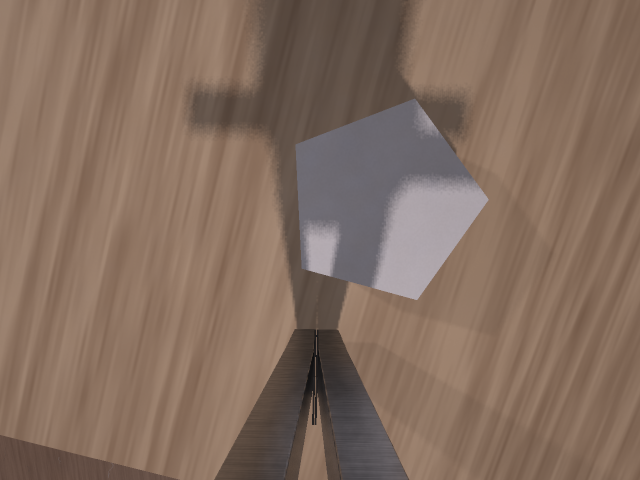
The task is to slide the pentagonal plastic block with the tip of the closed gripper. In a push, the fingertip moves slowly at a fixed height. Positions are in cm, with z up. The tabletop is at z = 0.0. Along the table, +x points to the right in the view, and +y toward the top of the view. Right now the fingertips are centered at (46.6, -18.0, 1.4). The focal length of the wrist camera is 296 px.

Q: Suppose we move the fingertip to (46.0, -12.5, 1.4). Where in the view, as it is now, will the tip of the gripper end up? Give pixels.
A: (302, 221)

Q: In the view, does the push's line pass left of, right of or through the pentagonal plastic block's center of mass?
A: Left of it

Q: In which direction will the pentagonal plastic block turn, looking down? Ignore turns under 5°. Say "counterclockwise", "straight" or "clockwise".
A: clockwise
